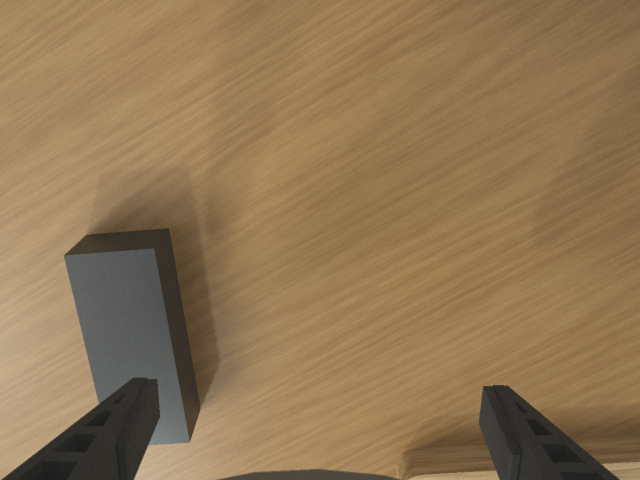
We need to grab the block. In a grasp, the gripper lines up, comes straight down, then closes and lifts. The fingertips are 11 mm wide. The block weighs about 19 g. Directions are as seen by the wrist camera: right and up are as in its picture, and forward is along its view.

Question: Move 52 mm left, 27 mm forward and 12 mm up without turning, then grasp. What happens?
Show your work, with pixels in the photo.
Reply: Open fingertips: (0, 329) and (273, 335)
Their height above the table: 3 mm
Way in: clear.
The fingers overlap it by 13 mm from their tips.
Width at the pads: 23 mm
Once gripped, the pads press on it about 5° from head-on.
Weight: about 19 g
Center of mass: (138, 339), 1 mm horizontally from the middle of where it's gripped
The pads can hold that.
Answer: It's held firmly, and lifts cleanly.
